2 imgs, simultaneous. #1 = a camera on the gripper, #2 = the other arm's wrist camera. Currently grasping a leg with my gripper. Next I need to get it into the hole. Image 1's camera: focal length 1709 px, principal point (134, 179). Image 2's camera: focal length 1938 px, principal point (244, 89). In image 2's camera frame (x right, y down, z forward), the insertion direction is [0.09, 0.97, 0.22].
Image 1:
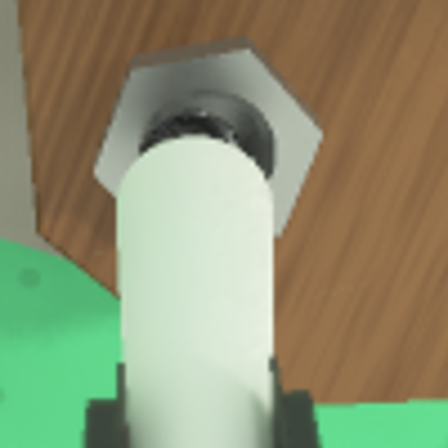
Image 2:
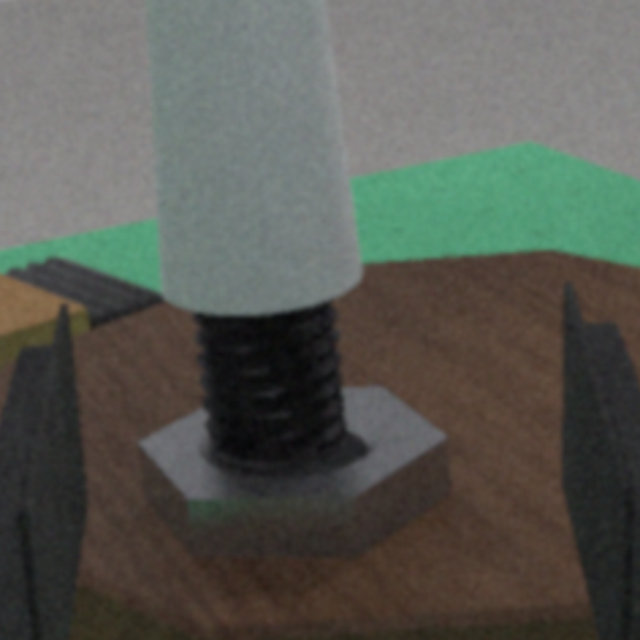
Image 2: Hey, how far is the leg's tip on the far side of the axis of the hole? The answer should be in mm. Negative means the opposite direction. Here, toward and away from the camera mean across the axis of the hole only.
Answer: -1.8
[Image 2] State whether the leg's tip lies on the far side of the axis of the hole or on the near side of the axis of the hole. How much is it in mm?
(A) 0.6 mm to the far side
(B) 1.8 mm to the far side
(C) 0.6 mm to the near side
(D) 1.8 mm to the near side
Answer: D
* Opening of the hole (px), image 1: (207, 154)
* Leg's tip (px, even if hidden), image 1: (192, 157)
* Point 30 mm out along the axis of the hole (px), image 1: (213, 238)
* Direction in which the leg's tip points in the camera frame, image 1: [0.02, -0.39, 0.92]
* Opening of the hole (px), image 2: (290, 439)
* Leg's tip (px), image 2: (277, 445)
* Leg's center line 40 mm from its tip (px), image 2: (243, 91)
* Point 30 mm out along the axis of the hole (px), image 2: (267, 178)
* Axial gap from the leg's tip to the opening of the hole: 0.2 mm
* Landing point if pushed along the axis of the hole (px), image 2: (277, 447)
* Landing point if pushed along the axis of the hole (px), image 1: (192, 156)
